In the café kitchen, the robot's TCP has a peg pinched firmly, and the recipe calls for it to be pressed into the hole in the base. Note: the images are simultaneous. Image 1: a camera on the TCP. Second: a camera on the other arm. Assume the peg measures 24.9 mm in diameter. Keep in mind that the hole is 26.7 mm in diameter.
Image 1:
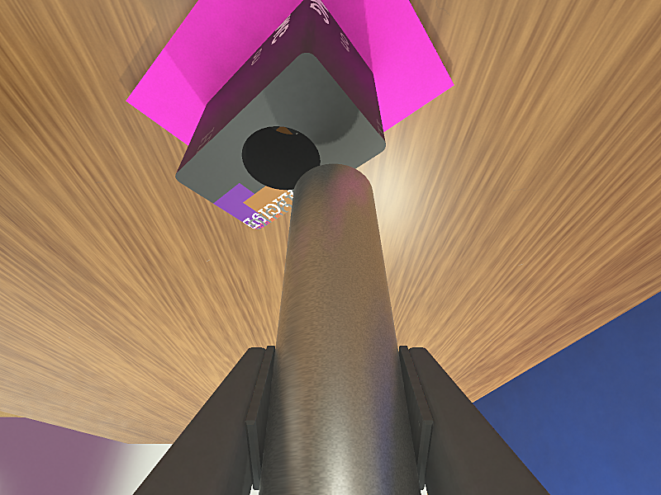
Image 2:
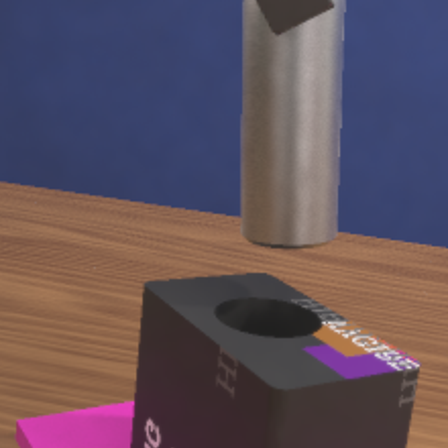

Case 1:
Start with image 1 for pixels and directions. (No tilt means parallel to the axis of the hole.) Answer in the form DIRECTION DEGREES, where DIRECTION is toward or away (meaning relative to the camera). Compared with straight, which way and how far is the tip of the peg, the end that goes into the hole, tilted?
away 6
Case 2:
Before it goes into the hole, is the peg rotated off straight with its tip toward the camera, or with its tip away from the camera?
It's rotated with its tip away from the camera.
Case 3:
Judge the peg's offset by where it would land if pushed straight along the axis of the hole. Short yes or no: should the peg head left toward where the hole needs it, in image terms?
Yes
